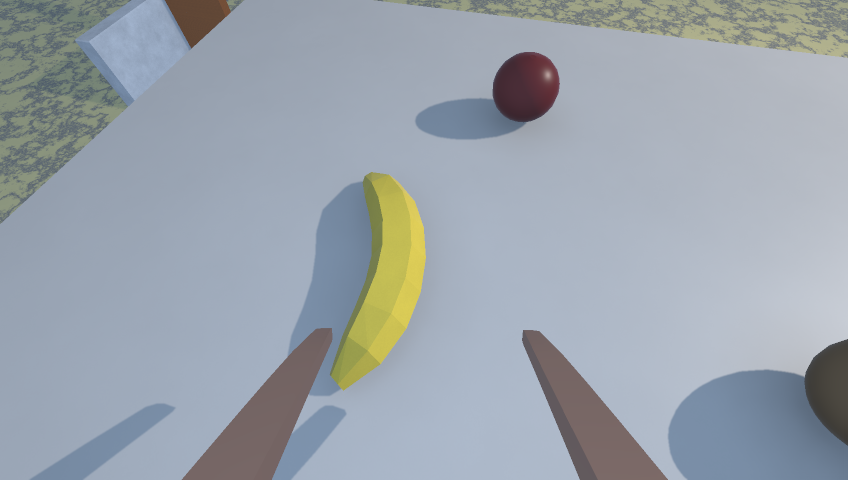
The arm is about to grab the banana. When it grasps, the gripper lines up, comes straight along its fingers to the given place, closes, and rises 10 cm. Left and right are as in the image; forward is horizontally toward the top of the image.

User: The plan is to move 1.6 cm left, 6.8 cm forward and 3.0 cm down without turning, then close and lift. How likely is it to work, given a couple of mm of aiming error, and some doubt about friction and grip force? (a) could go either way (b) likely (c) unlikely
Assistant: a

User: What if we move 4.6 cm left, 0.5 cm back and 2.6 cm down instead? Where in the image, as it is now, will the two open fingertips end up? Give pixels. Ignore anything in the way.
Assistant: (245, 361) and (414, 363)

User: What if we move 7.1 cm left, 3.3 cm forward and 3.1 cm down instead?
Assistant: (222, 292) and (370, 294)

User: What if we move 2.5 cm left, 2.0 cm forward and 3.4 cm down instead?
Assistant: (305, 317) and (456, 319)

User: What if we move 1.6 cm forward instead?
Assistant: (337, 298) and (517, 299)

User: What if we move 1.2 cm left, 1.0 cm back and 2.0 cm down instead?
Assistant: (313, 369) and (490, 371)

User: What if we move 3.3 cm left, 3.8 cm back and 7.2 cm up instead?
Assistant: (60, 402) and (464, 407)

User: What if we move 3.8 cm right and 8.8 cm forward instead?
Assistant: (423, 177) and (568, 178)

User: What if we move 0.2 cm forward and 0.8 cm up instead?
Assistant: (328, 322) and (526, 324)
